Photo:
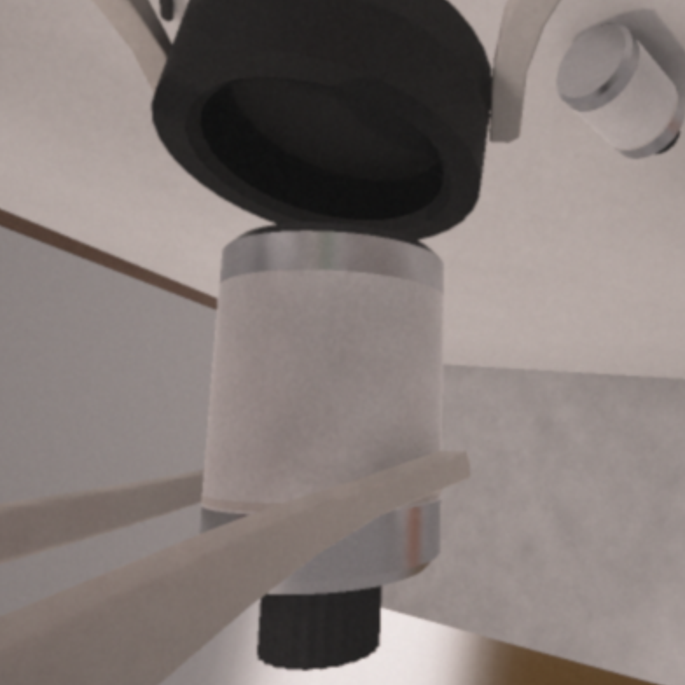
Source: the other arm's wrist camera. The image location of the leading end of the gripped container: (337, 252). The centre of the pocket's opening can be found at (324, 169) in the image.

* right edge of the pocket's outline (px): (438, 200)
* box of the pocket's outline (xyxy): [197, 86, 441, 227]
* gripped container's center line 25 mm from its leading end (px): (331, 396)
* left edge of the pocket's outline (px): (197, 135)
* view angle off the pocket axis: 59 deg
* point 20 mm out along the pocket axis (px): (302, 262)
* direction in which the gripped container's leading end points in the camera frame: [0.00, -0.98, 0.18]
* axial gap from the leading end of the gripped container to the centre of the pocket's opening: 19.7 mm
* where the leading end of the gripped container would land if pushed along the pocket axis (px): (358, 158)
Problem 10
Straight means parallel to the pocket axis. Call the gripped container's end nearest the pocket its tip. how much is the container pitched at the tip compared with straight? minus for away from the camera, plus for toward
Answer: +8°
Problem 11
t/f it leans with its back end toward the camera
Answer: false
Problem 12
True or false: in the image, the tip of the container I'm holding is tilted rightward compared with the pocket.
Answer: False
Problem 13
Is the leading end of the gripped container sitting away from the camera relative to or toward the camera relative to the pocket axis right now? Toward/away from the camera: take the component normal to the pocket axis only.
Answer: toward
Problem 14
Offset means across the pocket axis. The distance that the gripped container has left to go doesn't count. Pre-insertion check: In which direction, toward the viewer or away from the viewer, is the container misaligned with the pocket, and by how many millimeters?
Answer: Toward the viewer, 7.2 mm
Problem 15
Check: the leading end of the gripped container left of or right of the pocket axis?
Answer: right
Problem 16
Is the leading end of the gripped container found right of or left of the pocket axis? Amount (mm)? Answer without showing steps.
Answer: 5.6 mm right
